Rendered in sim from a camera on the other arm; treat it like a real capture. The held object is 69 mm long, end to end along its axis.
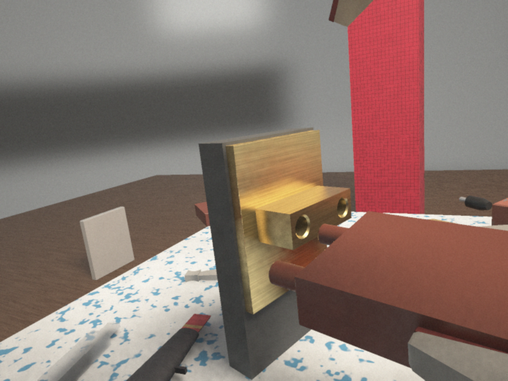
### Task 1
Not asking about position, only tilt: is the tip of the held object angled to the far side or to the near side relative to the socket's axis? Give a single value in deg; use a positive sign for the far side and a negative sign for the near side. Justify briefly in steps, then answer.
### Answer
Tip at x=300, y=250
50 mm back along its center line: x=471, y=291
If it were straight, that would be at x=467, y=291
The difference has a component of 5.1 px to the far side
At about 1.0 px/mm, that's 5.1 / 1.0 = 5.1 mm
Its rear end leans asin(5.1 / 50) = 6° that way, so its tip points to the near side
Answer: -6

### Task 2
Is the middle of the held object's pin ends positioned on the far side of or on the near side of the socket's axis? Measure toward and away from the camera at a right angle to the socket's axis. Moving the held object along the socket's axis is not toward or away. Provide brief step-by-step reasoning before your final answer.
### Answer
Tip at x=300, y=250, socket at x=324, y=216
Gap along the axis ≈ 11.7 mm
Pushed straight in, it lands at x=274, y=244
Its miss has a component of 44.0 px to the near side
Scale that way ≈ 1.52 px/mm
Offset = 44.0 / 1.52 = 28.9 mm
Answer: Near side

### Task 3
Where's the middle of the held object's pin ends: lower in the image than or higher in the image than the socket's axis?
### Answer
Lower

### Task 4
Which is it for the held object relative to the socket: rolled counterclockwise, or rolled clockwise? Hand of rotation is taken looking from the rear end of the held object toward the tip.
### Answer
Counterclockwise

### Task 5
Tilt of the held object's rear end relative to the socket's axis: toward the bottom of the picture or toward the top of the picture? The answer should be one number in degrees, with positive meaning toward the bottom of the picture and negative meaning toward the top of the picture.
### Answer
0

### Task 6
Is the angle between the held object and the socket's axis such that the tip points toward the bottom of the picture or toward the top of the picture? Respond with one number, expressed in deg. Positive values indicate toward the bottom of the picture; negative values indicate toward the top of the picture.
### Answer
0
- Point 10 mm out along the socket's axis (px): x=345, y=219
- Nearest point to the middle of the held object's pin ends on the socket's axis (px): x=349, y=219
